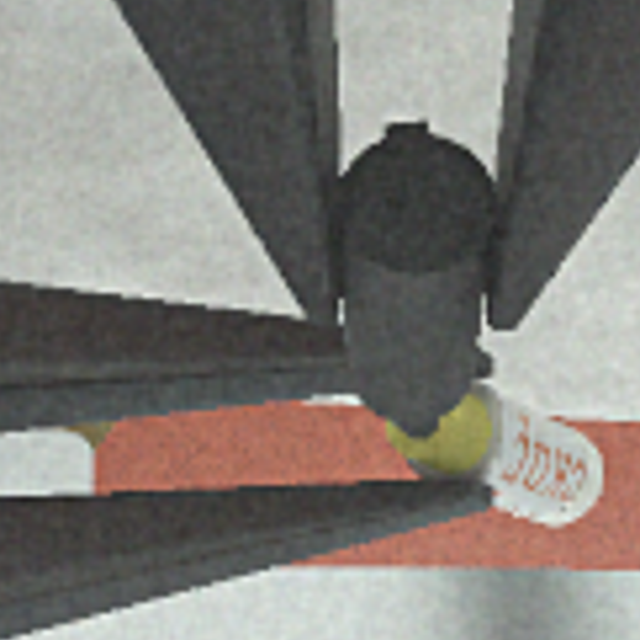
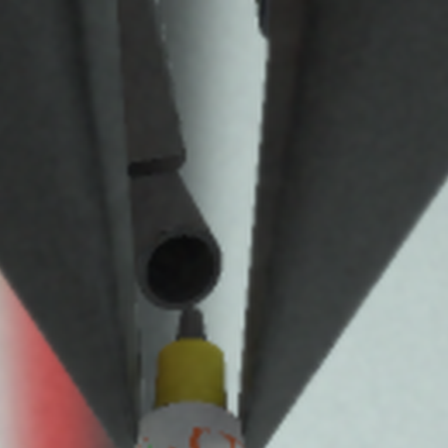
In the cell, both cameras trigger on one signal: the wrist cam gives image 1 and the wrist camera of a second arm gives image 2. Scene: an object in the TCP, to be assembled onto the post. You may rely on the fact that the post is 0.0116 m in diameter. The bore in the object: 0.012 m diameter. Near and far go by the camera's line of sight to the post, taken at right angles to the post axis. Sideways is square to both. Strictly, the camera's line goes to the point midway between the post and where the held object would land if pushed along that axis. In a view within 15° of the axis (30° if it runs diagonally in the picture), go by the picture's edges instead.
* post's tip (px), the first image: (396,408)
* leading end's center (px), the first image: (410,365)
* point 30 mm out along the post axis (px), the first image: (281,360)
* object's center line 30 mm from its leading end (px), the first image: (416,212)
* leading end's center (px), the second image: (180,270)
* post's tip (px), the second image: (191,313)
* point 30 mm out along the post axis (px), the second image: (192,150)
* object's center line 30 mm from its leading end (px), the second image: (141,189)
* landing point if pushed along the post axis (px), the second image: (179,342)
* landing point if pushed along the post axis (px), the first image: (454,387)

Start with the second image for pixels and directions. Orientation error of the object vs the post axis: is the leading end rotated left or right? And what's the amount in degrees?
right, 15°

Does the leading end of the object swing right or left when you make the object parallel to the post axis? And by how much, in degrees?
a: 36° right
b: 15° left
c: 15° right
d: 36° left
b

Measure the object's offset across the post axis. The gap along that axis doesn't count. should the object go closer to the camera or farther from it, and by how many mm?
closer to the camera, 8 mm

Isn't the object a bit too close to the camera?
No

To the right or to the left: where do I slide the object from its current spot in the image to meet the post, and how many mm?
To the right, 2 mm

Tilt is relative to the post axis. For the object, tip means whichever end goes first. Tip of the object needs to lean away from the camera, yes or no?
Yes

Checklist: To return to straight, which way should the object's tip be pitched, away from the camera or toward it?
The tip should be pitched 25° away from the camera.
